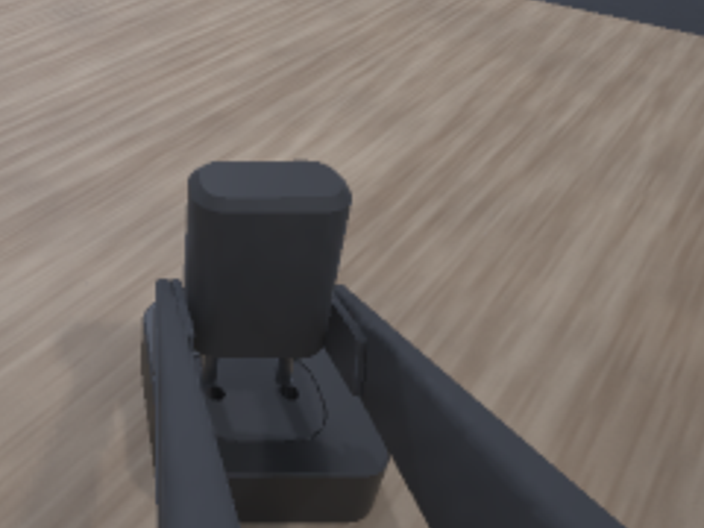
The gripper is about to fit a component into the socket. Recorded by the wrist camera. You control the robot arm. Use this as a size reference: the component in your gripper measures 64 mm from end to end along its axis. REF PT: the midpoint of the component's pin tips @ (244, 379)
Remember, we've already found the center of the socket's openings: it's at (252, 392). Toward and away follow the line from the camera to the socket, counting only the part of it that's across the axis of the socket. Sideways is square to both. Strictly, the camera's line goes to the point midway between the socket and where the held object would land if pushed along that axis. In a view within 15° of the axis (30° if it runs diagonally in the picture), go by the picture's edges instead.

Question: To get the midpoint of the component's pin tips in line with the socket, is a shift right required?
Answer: Yes

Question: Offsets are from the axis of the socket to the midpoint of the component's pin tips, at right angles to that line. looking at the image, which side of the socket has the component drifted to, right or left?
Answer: left

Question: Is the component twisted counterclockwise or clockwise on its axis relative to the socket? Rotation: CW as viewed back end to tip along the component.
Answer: Clockwise

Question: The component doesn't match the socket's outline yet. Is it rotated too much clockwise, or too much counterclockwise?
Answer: It's rotated too much clockwise.

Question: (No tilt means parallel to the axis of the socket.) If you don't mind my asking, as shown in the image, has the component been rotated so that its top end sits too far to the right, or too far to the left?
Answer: Its top end sits 2° too far to the left.

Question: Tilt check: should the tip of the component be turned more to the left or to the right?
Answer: left

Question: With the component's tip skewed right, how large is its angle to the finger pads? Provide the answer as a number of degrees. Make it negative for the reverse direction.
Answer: 2

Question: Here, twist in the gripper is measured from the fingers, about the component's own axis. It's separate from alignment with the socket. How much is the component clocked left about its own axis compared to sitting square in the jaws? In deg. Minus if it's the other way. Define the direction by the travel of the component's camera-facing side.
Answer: 0

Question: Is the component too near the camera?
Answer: No

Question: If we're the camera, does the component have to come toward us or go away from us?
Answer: toward us

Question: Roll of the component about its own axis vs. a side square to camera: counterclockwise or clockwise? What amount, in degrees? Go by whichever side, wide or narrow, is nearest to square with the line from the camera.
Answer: 15° counterclockwise

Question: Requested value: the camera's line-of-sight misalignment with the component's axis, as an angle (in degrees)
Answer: 40

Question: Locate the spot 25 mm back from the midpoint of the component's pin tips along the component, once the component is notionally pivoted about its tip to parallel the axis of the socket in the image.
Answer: (256, 310)

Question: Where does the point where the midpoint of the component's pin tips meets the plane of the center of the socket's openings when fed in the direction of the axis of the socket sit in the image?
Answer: (244, 382)
